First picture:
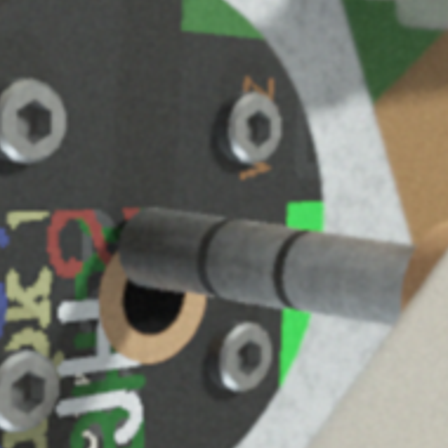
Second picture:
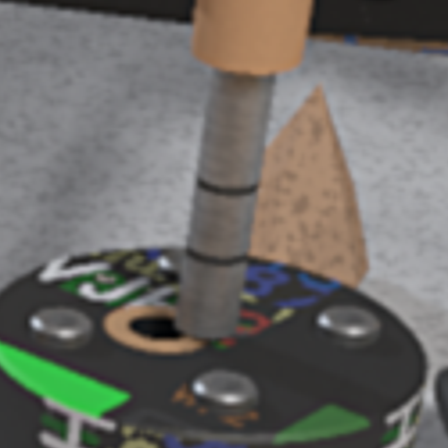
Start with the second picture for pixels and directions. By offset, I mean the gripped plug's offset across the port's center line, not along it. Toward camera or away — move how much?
0.8 mm away from the camera.

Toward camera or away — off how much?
0.8 mm toward the camera.

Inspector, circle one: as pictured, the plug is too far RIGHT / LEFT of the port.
Right
